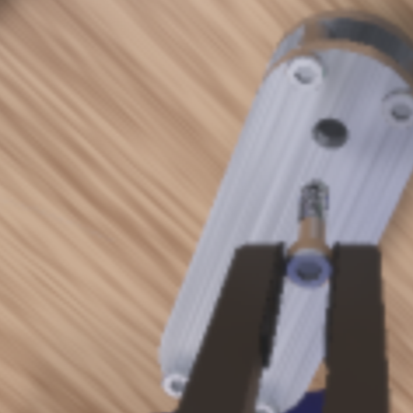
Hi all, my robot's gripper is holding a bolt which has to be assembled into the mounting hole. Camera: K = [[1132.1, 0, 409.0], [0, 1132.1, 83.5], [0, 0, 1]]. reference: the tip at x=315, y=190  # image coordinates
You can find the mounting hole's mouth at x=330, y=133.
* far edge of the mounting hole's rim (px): x=326, y=148
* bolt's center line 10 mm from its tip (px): x=311, y=231
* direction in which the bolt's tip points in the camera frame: [-0.03, -0.46, 0.89]
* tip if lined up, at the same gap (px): x=318, y=176
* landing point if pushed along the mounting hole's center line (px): x=326, y=147
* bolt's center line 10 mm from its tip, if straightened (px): x=304, y=231
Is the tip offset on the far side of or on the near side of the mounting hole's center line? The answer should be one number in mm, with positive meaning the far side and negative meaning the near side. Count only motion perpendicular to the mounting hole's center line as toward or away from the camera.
+2
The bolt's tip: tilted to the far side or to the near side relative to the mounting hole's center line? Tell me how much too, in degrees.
1.6 degrees to the far side
